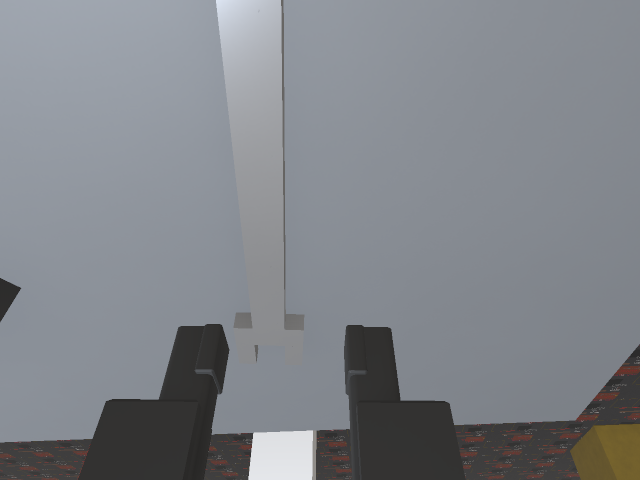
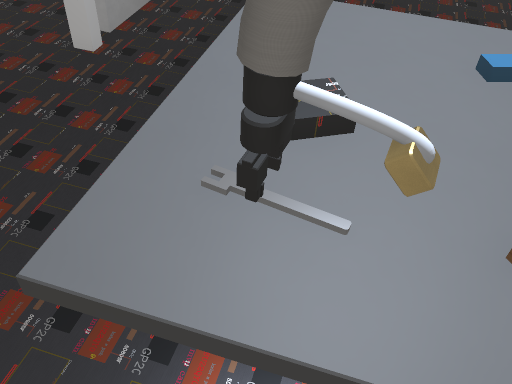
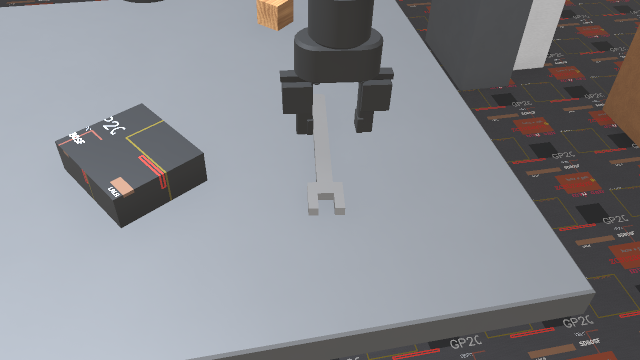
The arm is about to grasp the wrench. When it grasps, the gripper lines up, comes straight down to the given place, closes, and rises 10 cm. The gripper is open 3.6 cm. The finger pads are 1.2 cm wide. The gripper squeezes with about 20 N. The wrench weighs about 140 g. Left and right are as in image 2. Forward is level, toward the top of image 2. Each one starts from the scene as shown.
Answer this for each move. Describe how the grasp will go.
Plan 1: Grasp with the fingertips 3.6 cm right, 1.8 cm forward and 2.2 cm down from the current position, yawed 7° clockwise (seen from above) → The fingers miss it, and close on air.
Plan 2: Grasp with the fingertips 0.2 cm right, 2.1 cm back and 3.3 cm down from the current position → A finger hits the wrench on the way in.
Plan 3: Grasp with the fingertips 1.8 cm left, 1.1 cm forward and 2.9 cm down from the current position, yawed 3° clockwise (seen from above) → It's held firmly, and lifts cleanly.
